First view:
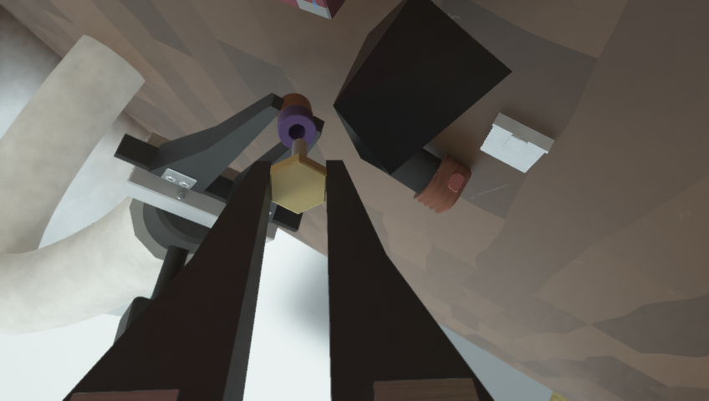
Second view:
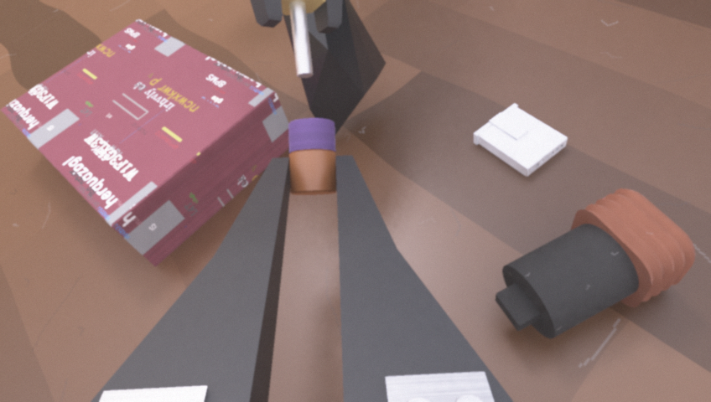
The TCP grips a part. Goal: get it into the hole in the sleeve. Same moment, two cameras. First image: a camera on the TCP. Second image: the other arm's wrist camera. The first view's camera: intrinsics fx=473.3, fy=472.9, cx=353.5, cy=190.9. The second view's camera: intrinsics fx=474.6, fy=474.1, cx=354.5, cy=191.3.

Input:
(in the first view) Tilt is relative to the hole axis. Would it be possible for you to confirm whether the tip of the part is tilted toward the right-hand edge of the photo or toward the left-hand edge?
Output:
It is tilted toward the right-hand edge.
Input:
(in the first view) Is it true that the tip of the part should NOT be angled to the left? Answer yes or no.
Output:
no
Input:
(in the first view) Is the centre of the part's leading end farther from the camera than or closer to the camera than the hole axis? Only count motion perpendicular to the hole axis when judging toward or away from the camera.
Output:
Closer
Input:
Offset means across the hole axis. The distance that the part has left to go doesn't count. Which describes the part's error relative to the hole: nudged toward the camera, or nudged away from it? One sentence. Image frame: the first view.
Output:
It's nudged toward the camera.
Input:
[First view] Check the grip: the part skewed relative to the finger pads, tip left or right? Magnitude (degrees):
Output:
Left, 1.2°
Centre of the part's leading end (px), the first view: (299, 144)
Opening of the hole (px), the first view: (297, 132)
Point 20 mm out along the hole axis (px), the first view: (300, 155)
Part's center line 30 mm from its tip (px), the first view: (298, 187)
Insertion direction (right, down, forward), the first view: [-0.16, -0.54, 0.83]
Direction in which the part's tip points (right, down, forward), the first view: [-0.08, -0.53, 0.84]
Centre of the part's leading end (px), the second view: (305, 76)
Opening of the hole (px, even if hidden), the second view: (311, 123)
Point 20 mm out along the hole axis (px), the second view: (309, 65)
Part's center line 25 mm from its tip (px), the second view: (297, 5)
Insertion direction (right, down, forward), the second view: [0.04, 1.00, -0.07]
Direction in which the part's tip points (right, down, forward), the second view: [0.11, 0.99, -0.03]
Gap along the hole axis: 17.2 mm
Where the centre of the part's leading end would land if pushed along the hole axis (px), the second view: (306, 124)
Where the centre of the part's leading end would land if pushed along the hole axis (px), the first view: (296, 125)
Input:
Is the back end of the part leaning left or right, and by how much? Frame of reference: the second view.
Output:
Left, 4.4°
